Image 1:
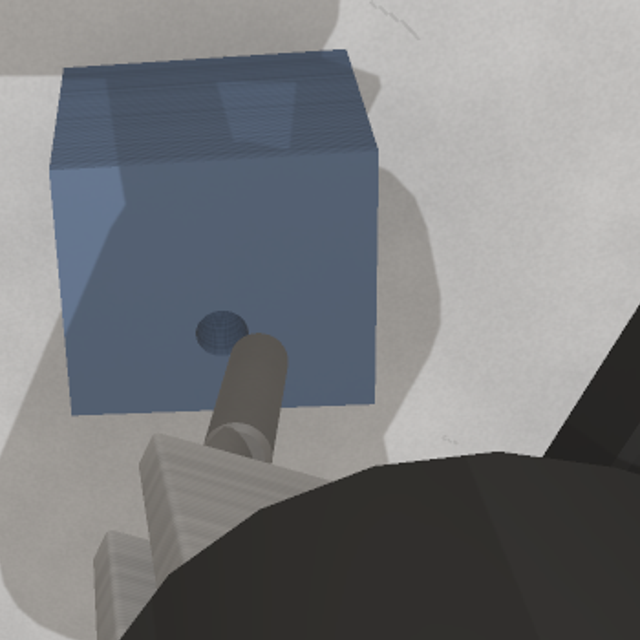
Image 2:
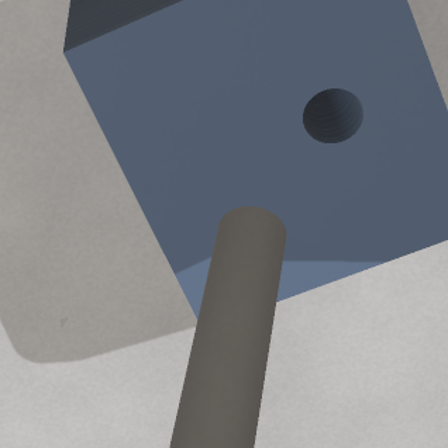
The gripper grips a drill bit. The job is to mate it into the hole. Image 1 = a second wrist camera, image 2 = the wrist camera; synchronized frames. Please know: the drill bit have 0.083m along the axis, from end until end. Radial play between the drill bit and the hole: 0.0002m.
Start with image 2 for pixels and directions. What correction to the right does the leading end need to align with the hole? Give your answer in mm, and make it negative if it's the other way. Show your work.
Leading end at (252, 228), hole at (333, 116)
Gap along the axis ≈ 27.2 mm
Pushed straight in, it lands at (233, 125)
Its miss has a component of 98.6 px to the left
Scale that way ≈ 8.18 px/mm
Offset = 98.6 / 8.18 = 12.1 mm
Answer: 12.1
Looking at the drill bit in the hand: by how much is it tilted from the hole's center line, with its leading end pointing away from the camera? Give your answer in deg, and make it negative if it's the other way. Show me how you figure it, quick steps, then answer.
Leading end at (252, 228)
20 mm back along its center line: (227, 365)
If it were straight, that would be at (273, 332)
The difference has a component of 25.8 px further from the camera
At about 9.14 px/mm, that's 25.8 / 9.14 = 2.8 mm
Its tail end leans asin(2.8 / 20) = 8° that way, so its leading end points nearer to the camera
Answer: -8
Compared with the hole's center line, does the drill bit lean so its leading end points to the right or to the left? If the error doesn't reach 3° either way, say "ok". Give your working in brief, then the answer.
Leading end at (252, 228)
20 mm back along its center line: (227, 365)
If it were straight, that would be at (273, 332)
The difference has a component of 54.8 px to the left
At about 10.96 px/mm, that's 54.8 / 10.96 = 5.0 mm
Its tail end leans asin(5.0 / 20) = 14° that way, so its leading end points to the right
Answer: Right
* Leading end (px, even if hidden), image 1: (259, 359)
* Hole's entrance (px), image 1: (222, 333)
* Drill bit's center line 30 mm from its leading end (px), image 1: (241, 435)
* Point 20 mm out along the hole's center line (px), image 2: (360, 187)
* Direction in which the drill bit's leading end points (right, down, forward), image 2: [0.24, -0.62, 0.74]
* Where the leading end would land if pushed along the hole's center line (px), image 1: (247, 259)
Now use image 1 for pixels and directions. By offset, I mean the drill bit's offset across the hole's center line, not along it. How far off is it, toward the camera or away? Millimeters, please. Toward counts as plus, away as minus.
+11.5 mm
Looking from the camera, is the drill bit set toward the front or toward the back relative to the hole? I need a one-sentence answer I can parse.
It is set toward the front.
